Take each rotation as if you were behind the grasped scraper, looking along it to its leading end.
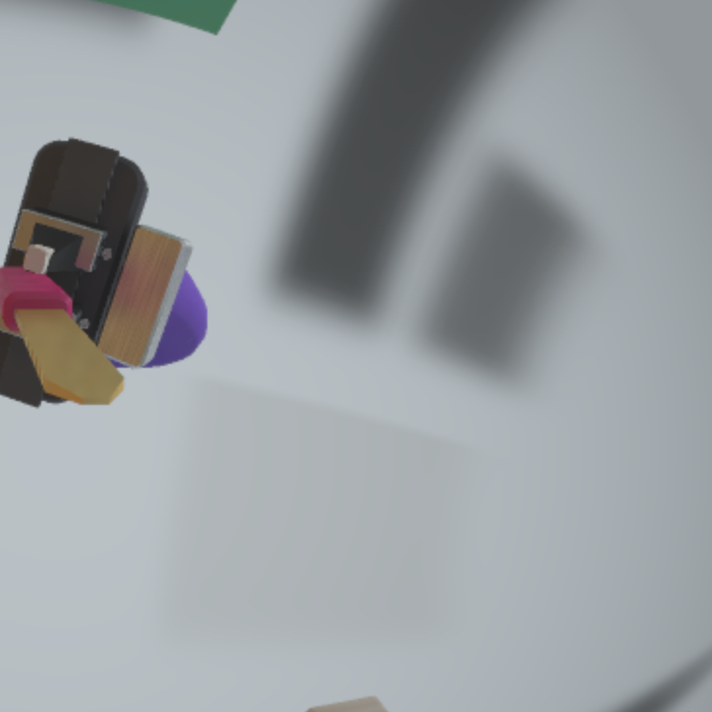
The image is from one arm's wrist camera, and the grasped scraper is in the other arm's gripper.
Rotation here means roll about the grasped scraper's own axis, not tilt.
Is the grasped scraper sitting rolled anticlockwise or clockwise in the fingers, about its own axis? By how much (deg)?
14 degrees clockwise
